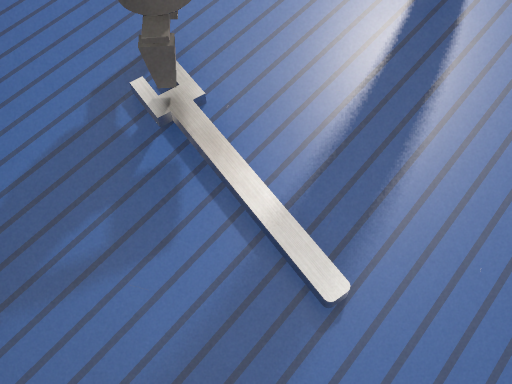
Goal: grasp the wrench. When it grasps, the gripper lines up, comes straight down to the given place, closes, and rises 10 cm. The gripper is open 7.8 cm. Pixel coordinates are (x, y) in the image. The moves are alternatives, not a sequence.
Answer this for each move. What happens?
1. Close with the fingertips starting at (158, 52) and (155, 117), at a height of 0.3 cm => A finger hits the wrench on the way in.
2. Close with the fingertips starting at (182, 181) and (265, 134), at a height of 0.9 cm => It's held firmly, and lifts cleanly.
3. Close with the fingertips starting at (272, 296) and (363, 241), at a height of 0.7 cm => It swings in the fingers, since they grip too far from its center of mass.
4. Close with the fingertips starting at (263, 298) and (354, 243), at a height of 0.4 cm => It swings in the fingers, since they grip too far from its center of mass.
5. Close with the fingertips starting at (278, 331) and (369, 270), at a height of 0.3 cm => It swings in the fingers, since they grip too far from its center of mass.
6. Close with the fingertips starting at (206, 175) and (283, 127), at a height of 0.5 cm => It's held firmly, and lifts cleanly.
